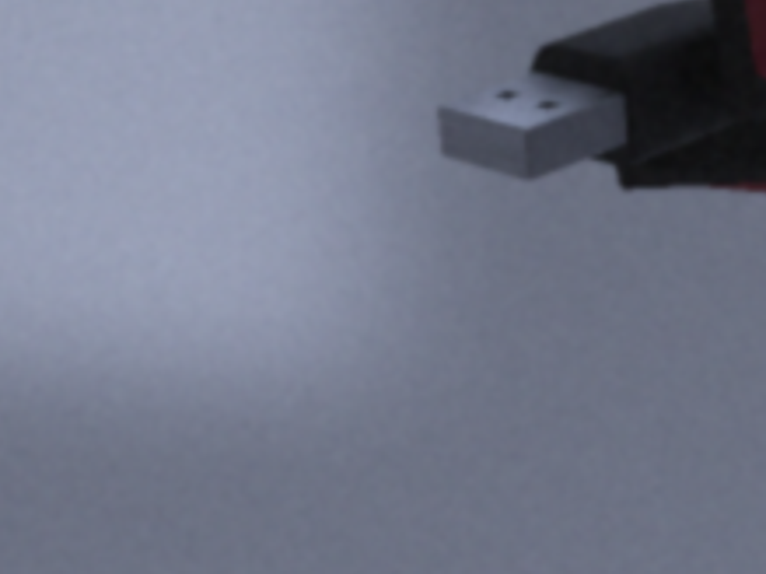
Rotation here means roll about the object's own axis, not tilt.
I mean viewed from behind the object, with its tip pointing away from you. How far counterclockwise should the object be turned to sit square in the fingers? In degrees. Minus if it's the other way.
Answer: -31
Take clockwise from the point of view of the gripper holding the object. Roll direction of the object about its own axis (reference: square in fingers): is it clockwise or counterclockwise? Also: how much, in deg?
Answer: 31° counterclockwise
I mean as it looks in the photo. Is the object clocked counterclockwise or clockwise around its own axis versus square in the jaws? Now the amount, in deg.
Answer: 31° clockwise
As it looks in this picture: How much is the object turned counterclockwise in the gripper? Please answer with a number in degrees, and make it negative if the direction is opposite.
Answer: -31
